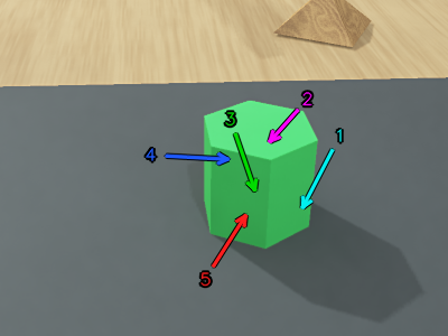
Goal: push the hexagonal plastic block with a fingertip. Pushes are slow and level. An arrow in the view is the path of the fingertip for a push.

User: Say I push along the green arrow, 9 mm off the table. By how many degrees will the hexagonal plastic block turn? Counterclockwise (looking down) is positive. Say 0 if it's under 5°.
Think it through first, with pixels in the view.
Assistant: The push goes from (235, 134) to (254, 189).
In the view, it goes mostly down.
The center of mass is at (257, 171). Projected to the push's height, it's at (256, 196).
The push's line passes through the center of mass.
Pushing down, through the center of mass, slides it with almost no turn.
Answer: 0
